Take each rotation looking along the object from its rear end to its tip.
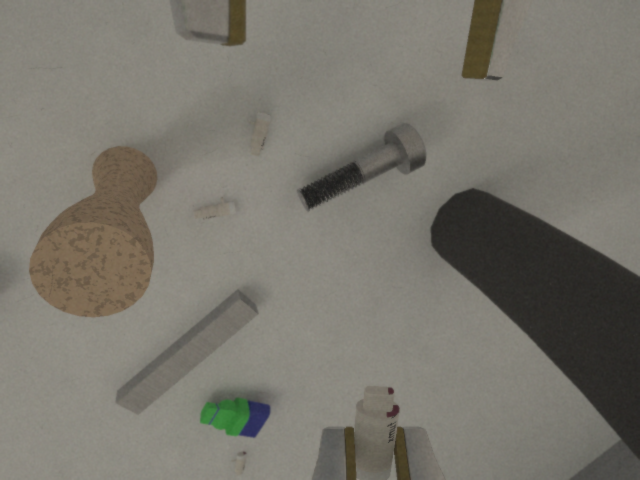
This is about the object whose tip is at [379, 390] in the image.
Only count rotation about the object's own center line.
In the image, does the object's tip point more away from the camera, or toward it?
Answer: toward
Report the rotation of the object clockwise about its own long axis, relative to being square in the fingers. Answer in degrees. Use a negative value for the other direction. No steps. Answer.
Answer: -4
